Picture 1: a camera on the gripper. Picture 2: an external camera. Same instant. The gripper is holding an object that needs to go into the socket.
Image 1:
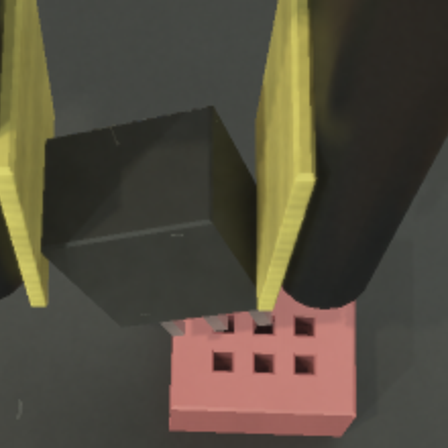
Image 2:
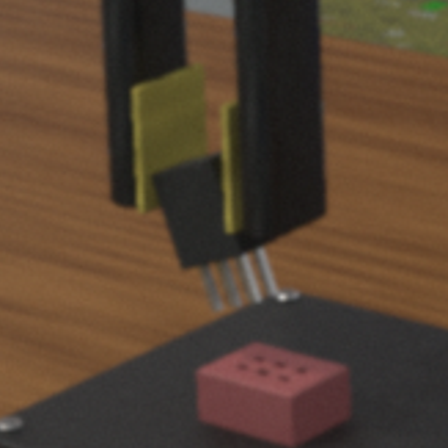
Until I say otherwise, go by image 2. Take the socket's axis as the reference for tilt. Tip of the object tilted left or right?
Right
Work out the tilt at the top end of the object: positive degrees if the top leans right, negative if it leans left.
-16°
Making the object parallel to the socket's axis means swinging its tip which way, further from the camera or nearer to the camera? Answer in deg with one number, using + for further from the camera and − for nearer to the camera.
+14
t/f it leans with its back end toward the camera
false
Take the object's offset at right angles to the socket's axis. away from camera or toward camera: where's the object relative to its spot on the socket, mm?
away from camera, 4.2 mm
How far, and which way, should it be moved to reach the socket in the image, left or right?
4.7 mm right
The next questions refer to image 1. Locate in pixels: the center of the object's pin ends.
(221, 303)
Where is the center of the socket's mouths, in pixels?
(264, 343)
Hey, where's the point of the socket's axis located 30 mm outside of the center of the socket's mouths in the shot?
(300, 234)
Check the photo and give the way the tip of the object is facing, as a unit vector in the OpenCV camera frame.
[0.35, 0.22, 0.91]
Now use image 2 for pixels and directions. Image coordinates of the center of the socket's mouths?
(272, 367)
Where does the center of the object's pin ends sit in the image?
(245, 302)
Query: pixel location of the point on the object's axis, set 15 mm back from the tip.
(220, 228)
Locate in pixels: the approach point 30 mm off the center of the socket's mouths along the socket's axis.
(266, 218)
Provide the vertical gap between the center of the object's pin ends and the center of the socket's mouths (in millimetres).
11.8
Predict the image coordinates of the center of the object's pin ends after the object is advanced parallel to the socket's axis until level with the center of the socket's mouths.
(247, 360)
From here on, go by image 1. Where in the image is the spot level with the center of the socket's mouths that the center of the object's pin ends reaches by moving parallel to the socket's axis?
(214, 339)
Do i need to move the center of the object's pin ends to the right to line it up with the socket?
yes
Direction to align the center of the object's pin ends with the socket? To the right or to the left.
right
